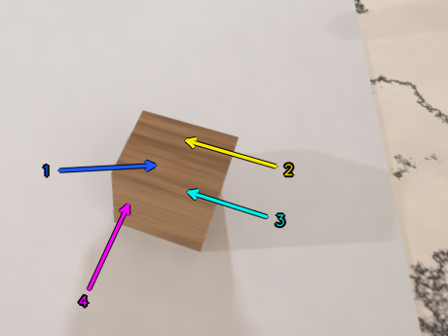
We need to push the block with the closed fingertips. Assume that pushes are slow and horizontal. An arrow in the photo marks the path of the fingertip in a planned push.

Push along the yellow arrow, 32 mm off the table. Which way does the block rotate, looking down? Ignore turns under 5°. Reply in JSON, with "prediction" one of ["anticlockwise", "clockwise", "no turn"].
{"prediction": "anticlockwise"}
